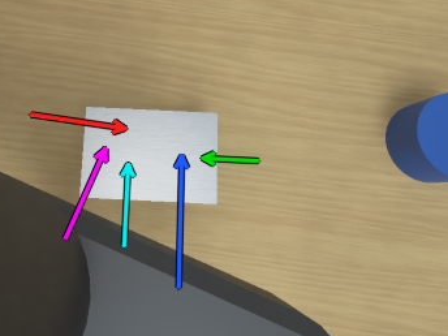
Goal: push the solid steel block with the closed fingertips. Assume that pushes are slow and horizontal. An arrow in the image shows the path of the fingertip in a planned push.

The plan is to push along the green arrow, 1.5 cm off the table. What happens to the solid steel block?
It slides along with almost no turn.
